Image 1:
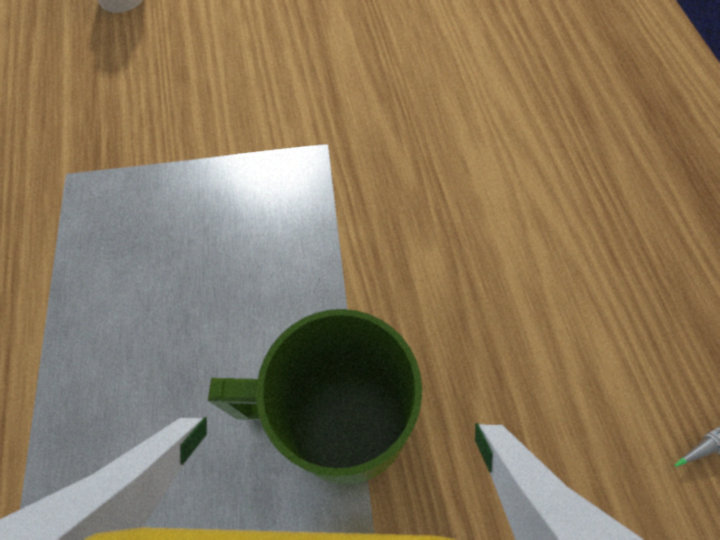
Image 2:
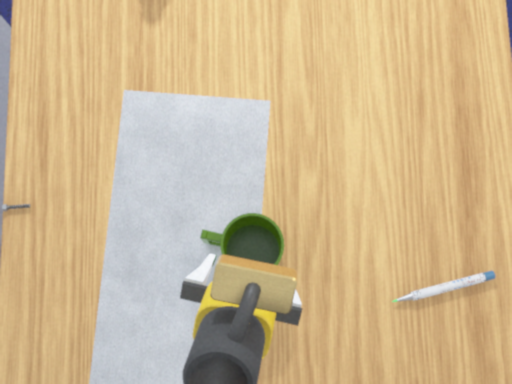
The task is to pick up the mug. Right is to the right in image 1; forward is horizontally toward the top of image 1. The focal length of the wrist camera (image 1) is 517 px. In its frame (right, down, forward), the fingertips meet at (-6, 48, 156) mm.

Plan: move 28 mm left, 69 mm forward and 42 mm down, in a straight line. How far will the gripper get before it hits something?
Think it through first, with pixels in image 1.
Path of the gripper's tip: (340, 428) to (283, 277)
Height above the table: 190 mm to 148 mm
Nothing is in the way.
Answer: All the way

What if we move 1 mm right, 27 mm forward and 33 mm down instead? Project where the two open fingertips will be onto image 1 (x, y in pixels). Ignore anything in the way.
(244, 364) and (456, 369)

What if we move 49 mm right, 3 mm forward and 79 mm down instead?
(369, 444) and (553, 448)

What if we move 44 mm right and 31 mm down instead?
(353, 437) and (582, 443)

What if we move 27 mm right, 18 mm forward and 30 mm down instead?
(308, 385) and (529, 390)

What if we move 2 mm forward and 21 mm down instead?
(225, 427) and (462, 432)

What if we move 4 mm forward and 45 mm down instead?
(241, 431) and (452, 436)

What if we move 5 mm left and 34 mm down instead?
(219, 438) and (442, 444)
